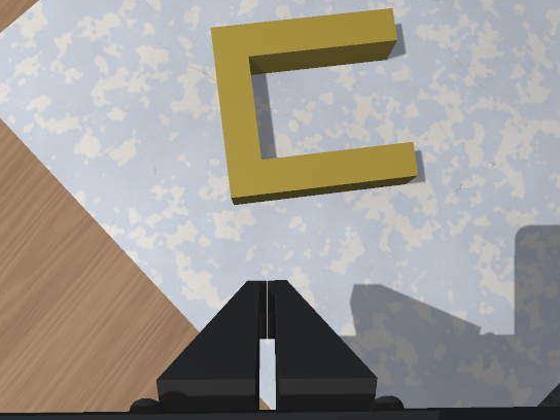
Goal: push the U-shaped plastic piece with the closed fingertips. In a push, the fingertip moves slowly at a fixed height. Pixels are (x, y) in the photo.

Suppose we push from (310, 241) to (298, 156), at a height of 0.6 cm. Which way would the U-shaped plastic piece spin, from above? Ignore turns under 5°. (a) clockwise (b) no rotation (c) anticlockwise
b

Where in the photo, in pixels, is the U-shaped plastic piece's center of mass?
(295, 110)
